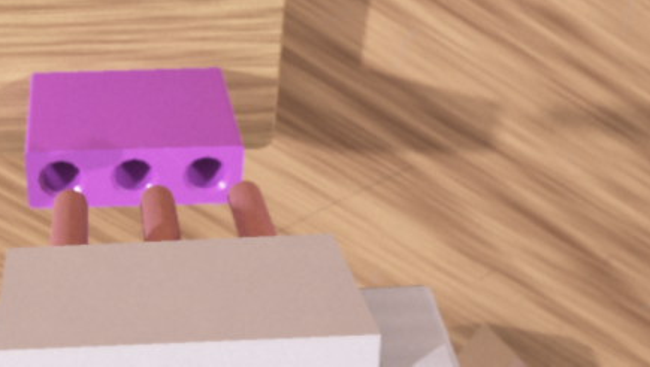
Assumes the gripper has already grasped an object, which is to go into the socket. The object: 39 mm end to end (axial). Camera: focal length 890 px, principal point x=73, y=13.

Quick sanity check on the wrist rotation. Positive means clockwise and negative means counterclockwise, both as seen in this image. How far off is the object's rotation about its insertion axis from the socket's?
-2°
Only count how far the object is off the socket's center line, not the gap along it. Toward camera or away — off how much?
12.6 mm toward the camera.
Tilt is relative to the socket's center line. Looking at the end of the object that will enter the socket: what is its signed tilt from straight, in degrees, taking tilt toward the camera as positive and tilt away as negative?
-10°
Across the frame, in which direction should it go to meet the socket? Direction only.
left
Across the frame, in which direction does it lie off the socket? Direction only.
right
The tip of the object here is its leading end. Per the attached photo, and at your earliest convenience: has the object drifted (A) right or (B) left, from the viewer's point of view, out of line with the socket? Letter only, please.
A
